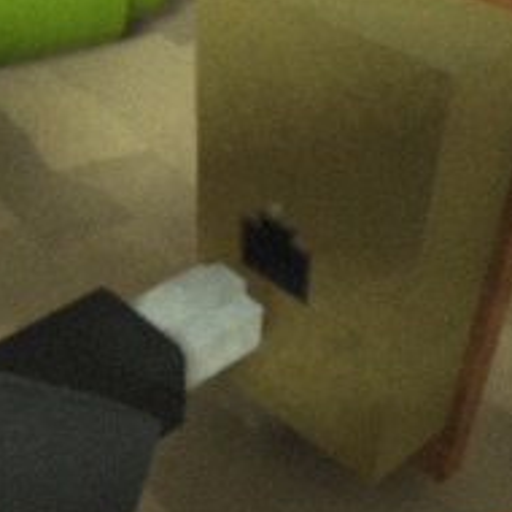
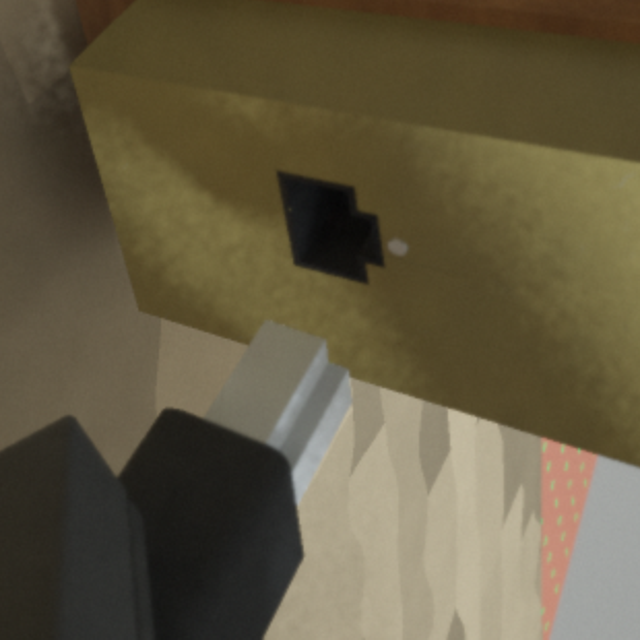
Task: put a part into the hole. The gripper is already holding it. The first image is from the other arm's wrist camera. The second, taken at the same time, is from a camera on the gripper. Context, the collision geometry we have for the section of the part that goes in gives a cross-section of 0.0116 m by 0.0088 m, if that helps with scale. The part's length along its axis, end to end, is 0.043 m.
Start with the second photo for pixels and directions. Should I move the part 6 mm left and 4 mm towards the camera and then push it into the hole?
Not yet. Turn the part 3° counterclockwise, as seen from its rear end. Then make that move, and guide it straight in.
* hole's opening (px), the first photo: (273, 259)
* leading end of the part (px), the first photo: (231, 303)
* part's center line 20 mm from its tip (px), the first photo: (112, 373)
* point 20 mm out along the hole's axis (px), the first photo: (170, 318)
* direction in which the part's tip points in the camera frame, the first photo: [0.72, -0.48, 0.51]
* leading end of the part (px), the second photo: (301, 366)
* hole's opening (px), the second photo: (323, 227)
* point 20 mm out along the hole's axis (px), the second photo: (241, 356)
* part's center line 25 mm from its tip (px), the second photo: (184, 567)
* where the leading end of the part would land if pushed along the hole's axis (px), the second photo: (355, 273)
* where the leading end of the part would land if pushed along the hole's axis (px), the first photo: (305, 259)
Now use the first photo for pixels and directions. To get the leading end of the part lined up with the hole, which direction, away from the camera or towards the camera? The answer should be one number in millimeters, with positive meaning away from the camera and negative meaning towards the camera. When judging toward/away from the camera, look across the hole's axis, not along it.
6
